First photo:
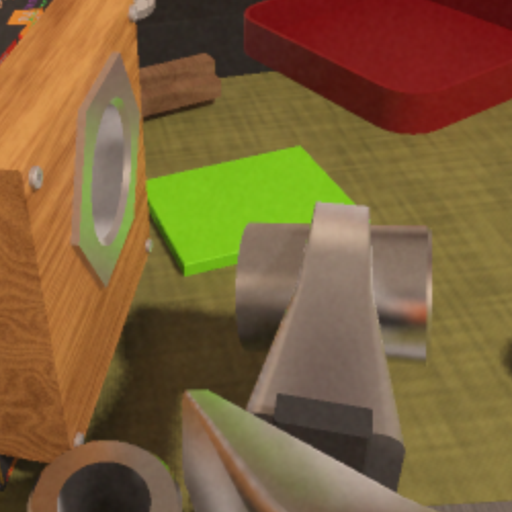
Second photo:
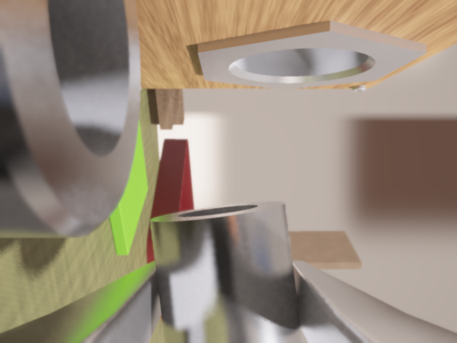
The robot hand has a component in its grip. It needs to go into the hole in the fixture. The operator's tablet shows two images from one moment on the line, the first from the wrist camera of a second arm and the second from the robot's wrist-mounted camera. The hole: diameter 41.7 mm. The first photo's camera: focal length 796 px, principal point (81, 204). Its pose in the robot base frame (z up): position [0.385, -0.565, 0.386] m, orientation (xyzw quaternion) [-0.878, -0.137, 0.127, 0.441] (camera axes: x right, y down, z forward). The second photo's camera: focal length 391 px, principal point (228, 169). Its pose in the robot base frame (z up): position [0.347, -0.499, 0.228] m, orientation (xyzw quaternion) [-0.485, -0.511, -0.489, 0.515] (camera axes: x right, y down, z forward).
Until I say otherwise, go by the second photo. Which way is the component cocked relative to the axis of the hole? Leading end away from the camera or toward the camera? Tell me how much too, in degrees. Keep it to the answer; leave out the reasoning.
Away, 2 deg

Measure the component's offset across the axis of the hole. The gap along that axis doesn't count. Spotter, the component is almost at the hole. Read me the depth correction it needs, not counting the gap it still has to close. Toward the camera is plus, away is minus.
-18.3 mm

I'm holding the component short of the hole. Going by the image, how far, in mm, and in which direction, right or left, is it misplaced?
24.4 mm, left

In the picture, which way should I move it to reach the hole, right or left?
right

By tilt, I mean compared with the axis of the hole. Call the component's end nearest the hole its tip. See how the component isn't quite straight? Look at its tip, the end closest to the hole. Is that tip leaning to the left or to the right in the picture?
Left

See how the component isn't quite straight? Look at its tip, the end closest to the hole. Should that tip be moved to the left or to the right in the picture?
Right
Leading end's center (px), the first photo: (249, 286)
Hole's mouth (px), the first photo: (113, 172)
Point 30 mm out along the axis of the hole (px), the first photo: (210, 179)
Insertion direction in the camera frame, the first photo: [-0.95, -0.09, 0.29]
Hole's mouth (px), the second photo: (299, 68)
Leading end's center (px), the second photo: (217, 210)
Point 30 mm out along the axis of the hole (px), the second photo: (299, 162)
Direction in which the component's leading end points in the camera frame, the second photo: [-0.12, -0.99, 0.02]
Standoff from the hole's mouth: 43.6 mm
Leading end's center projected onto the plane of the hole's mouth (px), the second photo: (217, 54)
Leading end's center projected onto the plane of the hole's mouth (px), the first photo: (106, 270)
